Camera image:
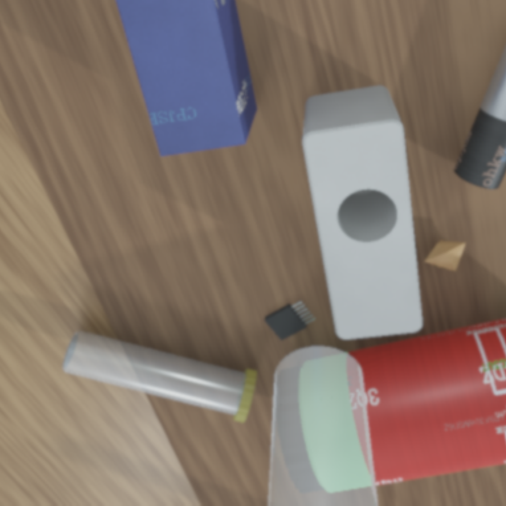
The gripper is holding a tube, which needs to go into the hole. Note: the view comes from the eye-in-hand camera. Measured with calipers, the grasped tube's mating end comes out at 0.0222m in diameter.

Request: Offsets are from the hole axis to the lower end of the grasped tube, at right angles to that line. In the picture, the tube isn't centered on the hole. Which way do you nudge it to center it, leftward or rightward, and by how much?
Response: Rightward, 18.7 mm
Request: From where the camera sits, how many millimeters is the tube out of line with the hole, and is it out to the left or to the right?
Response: 18.7 mm, to the left
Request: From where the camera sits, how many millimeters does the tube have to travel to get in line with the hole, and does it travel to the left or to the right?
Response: 18.7 mm, to the right
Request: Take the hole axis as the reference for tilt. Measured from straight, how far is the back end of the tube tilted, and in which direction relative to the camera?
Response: 5°, away from the camera
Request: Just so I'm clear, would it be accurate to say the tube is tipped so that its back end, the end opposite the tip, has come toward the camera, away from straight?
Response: No
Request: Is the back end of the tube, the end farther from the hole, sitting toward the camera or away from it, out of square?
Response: Away from it
